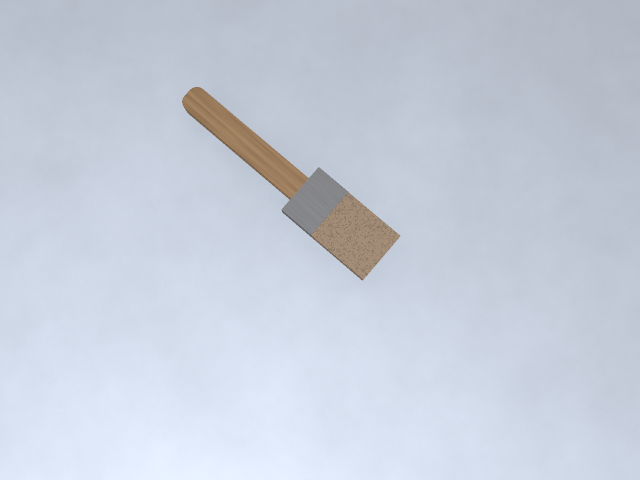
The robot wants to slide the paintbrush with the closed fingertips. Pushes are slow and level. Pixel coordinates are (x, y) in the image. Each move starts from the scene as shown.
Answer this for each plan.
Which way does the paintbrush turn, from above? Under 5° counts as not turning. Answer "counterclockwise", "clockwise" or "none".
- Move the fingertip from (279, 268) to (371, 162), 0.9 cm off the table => counterclockwise
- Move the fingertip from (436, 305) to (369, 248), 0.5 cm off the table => none
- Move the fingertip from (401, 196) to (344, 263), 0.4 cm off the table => clockwise
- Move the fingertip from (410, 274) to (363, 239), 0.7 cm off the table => none
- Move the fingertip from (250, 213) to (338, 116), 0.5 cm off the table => clockwise
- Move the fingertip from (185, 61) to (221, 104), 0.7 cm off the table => none
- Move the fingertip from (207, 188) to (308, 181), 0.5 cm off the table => clockwise
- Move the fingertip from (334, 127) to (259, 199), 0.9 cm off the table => counterclockwise
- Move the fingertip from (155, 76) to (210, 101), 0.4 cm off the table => none
